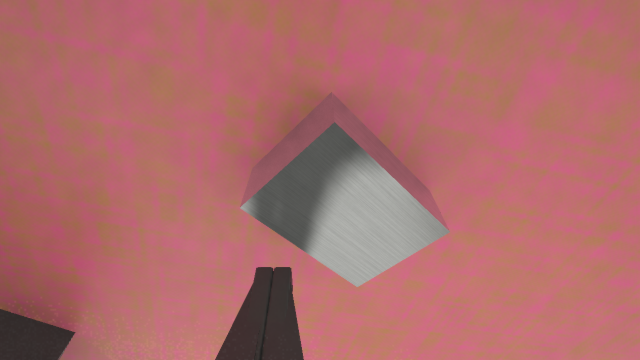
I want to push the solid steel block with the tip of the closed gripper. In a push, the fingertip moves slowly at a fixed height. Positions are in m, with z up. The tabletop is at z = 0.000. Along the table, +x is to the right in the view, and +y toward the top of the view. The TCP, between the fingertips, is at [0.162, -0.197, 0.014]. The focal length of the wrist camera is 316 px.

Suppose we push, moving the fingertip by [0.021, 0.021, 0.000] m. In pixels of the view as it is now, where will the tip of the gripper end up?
[337, 232]

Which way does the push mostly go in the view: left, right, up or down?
right

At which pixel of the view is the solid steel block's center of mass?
[345, 198]

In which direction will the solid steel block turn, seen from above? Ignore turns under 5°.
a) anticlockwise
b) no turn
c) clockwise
a

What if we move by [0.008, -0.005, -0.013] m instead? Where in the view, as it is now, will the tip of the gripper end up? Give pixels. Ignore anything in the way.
[300, 256]

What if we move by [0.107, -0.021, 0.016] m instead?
[591, 356]
